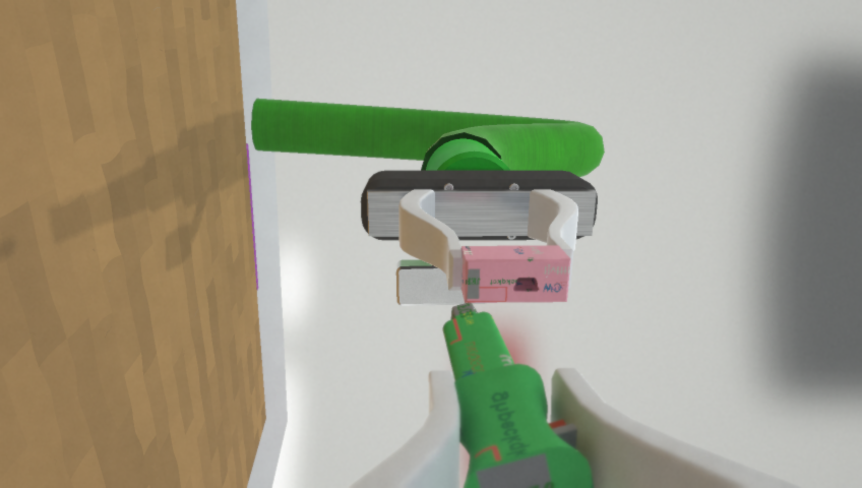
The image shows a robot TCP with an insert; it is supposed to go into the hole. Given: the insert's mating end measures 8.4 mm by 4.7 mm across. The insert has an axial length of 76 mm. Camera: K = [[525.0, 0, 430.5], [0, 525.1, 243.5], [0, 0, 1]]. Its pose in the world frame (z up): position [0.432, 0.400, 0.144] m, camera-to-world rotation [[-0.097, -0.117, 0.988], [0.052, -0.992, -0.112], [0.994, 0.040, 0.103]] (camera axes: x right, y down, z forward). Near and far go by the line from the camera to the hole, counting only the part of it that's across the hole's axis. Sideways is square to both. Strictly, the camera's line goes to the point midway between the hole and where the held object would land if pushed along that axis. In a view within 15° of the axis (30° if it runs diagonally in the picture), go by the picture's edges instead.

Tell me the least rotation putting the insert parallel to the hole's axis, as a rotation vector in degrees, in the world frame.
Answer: [0, -2, 1]
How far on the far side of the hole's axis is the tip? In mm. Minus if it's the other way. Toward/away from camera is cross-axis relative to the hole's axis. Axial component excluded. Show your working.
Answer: Tip at x=463, y=311, hole at x=526, y=284
Gap along the axis ≈ 21.7 mm
Pushed straight in, it lands at x=456, y=284
Its miss has a component of 25.6 px closer to the camera
Scale that way ≈ 2.74 px/mm
Offset = 25.6 / 2.74 = 9.3 mm
Final answer: -9.3
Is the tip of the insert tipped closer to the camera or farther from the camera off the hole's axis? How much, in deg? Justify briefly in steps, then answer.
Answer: If it were straight, the insert would be seen about 25° from end-on
It's seen about 25° from end-on
Its back end leans 25 - 25 = 0°
Final answer: 0 degrees
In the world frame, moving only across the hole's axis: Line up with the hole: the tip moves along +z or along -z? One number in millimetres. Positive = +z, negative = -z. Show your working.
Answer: Move right ≈ 21.7 mm, along [-0.12, 0.43, 0.90]
Move farther from the camera ≈ 9.3 mm, along [0.14, -0.89, 0.44]
z: 21.7 × 0.9 + 9.3 × 0.44 = 23.6 mm
Final answer: 23.6
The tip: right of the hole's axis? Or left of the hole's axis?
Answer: left
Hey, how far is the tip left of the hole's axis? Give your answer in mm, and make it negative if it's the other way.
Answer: 21.7
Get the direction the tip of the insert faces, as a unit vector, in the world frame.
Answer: [0.99, 0.16, 0.01]
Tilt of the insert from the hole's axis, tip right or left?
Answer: left
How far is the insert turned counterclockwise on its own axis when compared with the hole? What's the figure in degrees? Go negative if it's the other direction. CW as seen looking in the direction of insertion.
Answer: 14
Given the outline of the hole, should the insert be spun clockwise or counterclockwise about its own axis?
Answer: clockwise
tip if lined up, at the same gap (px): x=541, y=311
